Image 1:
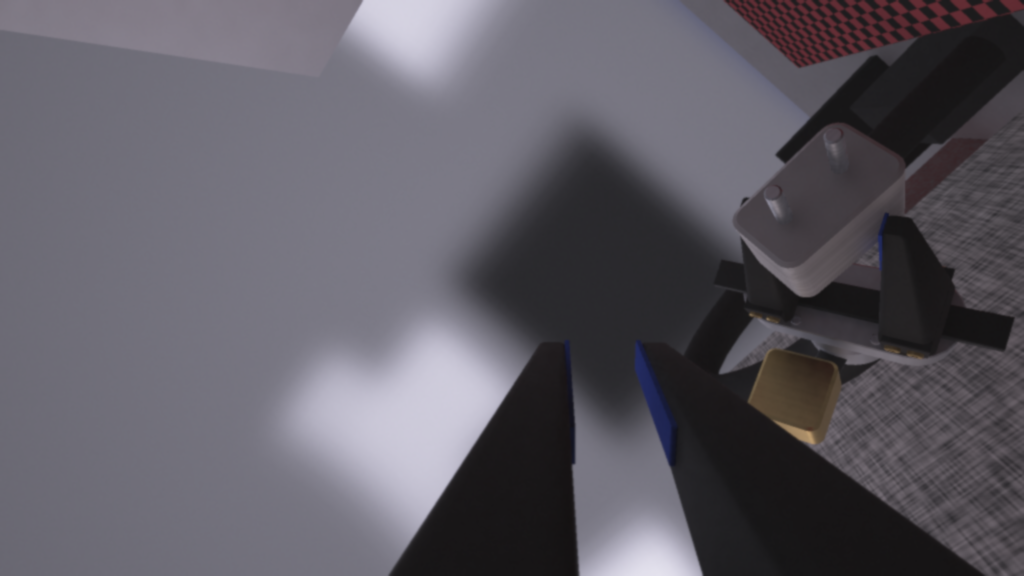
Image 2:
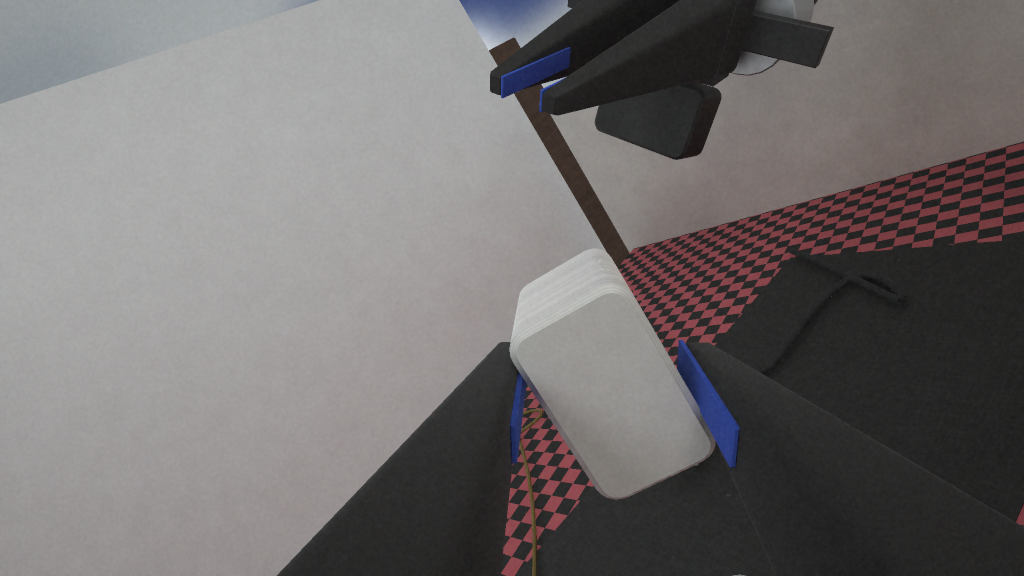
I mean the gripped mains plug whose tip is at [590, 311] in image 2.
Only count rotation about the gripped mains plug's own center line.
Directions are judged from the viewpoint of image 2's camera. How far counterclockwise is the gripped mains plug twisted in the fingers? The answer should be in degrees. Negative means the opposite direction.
30
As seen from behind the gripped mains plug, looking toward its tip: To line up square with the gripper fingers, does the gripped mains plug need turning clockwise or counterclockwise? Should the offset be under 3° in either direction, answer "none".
clockwise
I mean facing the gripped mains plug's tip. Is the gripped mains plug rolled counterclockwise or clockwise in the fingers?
clockwise
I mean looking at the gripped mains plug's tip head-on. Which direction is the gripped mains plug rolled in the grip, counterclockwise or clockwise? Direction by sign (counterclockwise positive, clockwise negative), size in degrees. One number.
-30
